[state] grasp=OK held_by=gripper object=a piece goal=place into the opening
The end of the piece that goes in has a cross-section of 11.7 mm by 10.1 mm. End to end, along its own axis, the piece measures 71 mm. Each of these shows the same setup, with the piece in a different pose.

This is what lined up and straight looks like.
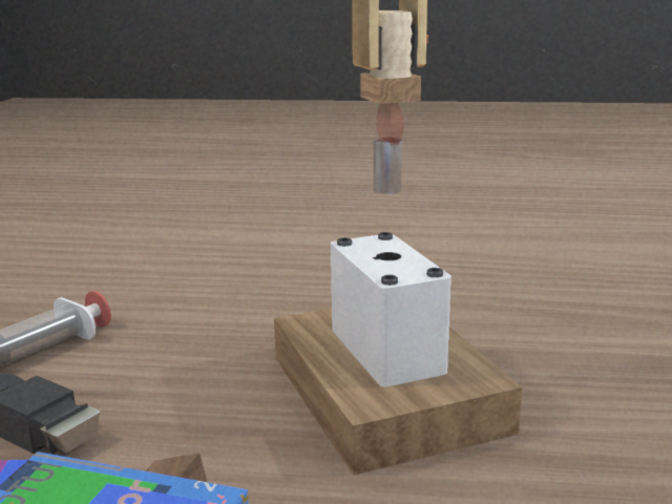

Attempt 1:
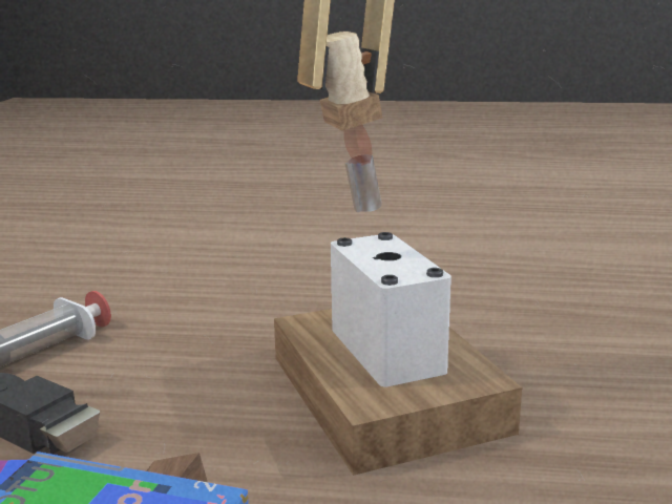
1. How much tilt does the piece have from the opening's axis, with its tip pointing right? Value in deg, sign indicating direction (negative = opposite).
10
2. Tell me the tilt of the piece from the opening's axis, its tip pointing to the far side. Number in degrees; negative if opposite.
5
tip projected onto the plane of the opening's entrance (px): [370, 256]

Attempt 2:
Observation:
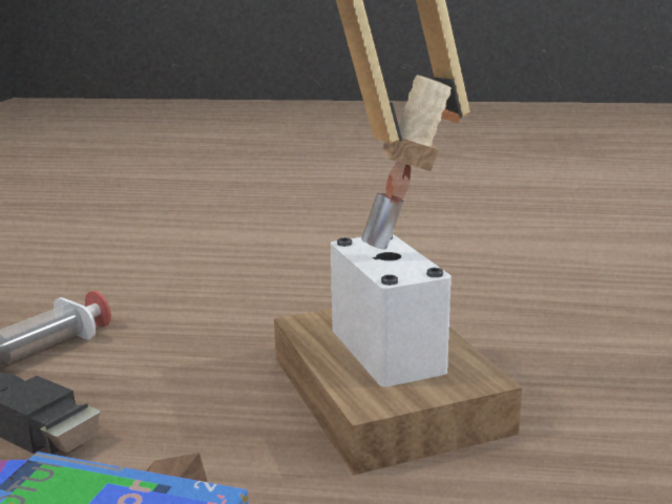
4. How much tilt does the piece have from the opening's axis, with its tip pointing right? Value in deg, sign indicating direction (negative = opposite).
-19
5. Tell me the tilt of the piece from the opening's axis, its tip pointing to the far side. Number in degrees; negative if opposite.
-3
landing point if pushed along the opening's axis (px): [376, 258]

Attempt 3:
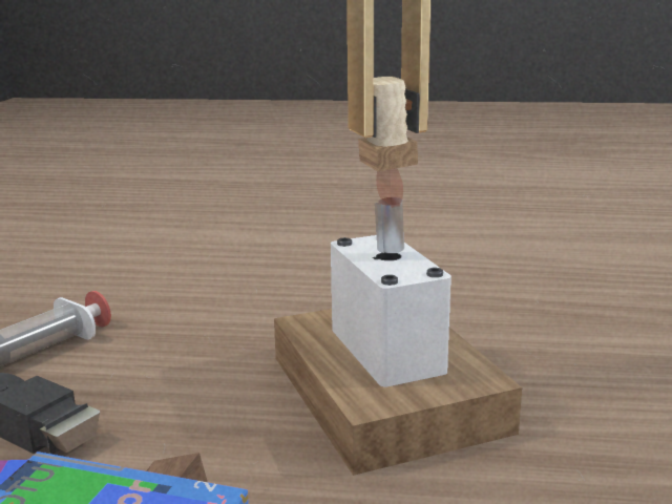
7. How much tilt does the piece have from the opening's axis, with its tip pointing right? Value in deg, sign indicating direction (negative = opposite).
3
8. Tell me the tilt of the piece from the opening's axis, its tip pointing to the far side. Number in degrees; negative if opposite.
2
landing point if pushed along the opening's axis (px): [392, 256]

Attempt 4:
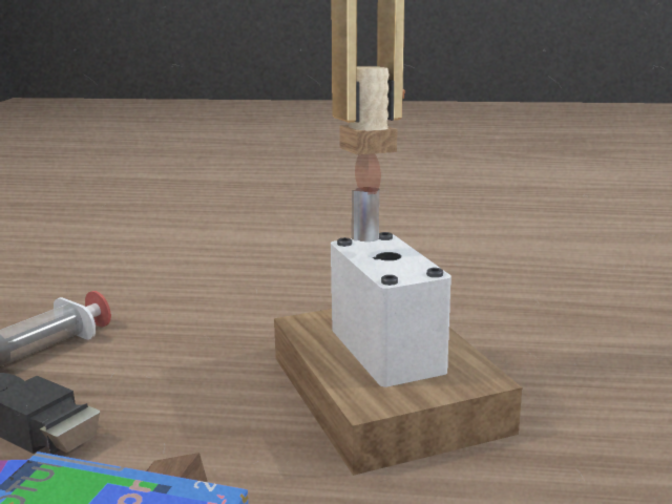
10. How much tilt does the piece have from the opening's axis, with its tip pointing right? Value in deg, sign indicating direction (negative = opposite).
-1
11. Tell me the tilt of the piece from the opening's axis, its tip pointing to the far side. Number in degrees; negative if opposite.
-4
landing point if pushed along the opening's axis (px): [367, 255]
